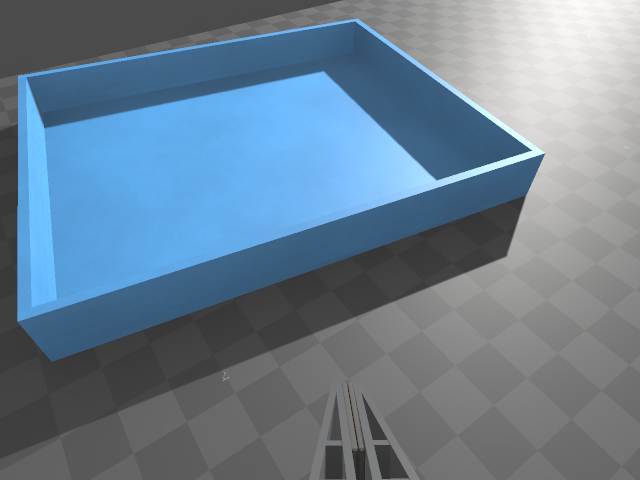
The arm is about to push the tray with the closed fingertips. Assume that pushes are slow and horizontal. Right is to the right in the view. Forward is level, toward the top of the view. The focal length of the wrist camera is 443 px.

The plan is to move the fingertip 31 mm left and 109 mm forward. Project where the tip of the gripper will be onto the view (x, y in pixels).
(269, 173)

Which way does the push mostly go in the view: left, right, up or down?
up

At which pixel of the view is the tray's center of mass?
(257, 141)

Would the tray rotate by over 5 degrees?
No
